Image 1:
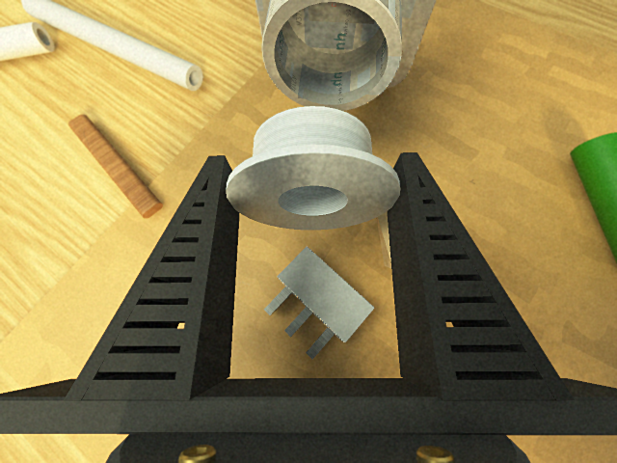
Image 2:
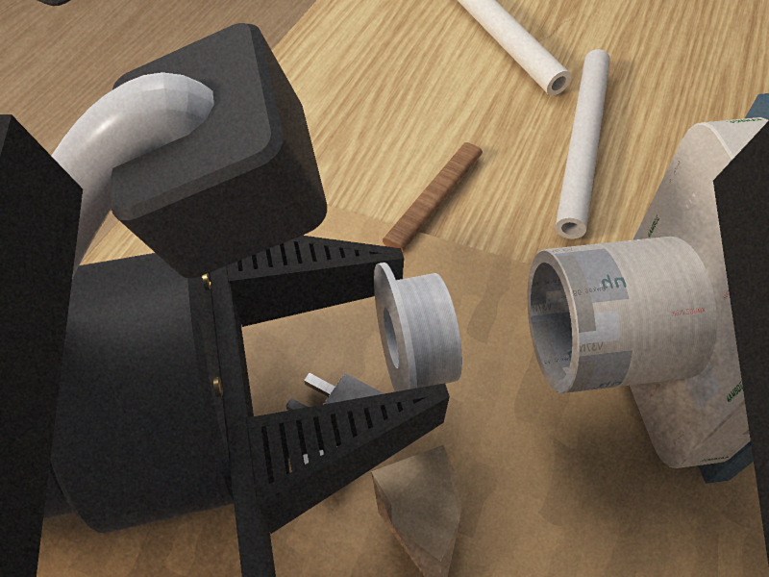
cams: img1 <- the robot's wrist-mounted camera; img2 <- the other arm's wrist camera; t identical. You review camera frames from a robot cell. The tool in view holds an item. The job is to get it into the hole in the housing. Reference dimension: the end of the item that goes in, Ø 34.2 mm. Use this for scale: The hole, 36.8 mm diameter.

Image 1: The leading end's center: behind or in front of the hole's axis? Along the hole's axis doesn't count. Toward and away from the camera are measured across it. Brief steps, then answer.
Image 1: leading end at (312, 149), hole at (330, 63)
Image 2: leading end at (444, 327), hole at (549, 321)
Let g be the gap along the axis, d the offset away from image 1's camera, and s the offset to the right in image 1
s ≈ -2.7 mm
In image 1 it looks 22.2 mm out along the axis: 0.65 g + 0.76 d + 0.01 s = 22.2
In image 2 it looks 31.8 mm out along the axis: 0.95 g + 0.28 d - 0.15 s = 31.8
Solving: g = 32.7 mm, d = 1.3 mm
Answer: behind
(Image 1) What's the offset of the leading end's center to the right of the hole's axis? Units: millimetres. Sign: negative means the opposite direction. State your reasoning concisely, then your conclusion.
Leading end at (312, 149), hole at (330, 63)
Gap along the axis ≈ 32.7 mm
Pushed straight in, it lands at (321, 65)
Its miss has a component of 8.2 px to the left
Scale that way ≈ 3.03 px/mm
Offset = 8.2 / 3.03 = 2.7 mm
Answer: -2.7
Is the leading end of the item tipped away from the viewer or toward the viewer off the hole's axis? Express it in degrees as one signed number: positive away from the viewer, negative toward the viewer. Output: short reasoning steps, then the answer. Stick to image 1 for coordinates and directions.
If it were straight, the item would be seen about 56° from end-on
It's seen about 55° from end-on
Its back end leans 56 - 55 = 1° toward the viewer, so its leading end points away from the viewer
Answer: 1
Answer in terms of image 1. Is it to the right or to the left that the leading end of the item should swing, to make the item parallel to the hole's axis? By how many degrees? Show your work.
Leading end at (312, 149)
10 mm back along its center line: (312, 179)
If it were straight, that would be at (309, 179)
The difference has a component of 3.6 px to the right
At about 3.52 px/mm, that's 3.6 / 3.52 = 1.0 mm
Its back end leans asin(1.0 / 10) = 6° that way, so its leading end points to the left
Answer: right, 6°
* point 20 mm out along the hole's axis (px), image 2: (486, 328)
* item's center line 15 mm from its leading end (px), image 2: (397, 336)
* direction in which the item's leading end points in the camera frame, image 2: [0.97, -0.18, 0.15]
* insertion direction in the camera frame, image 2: [0.99, -0.11, 0.09]
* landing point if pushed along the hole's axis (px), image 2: (546, 315)
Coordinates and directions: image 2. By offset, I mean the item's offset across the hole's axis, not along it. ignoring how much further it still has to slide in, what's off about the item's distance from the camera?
it's too far
